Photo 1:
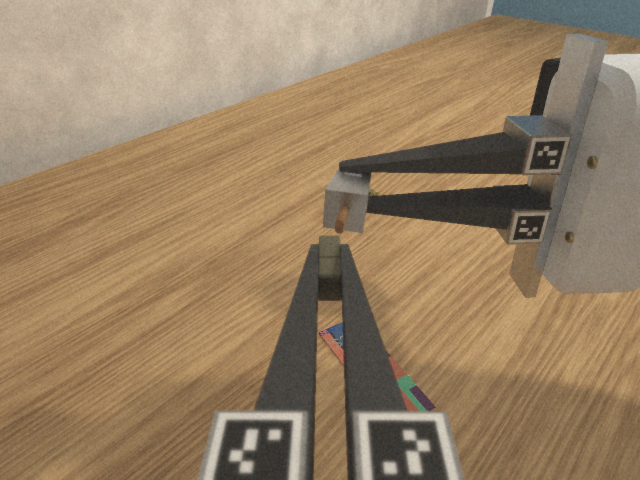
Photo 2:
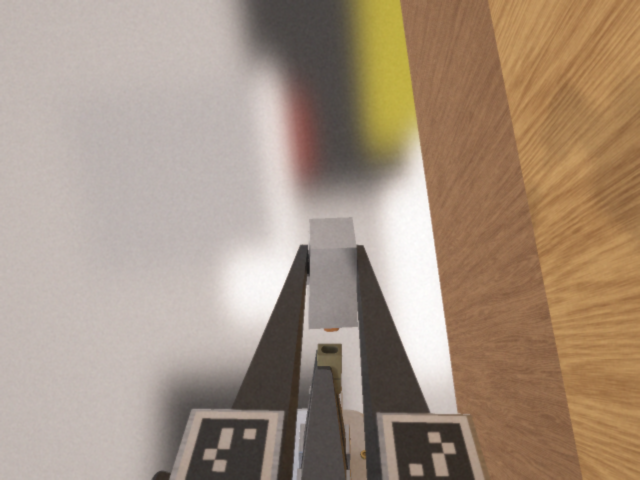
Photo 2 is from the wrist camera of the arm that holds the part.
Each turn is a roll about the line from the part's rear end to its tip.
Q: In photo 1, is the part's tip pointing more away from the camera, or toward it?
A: Toward
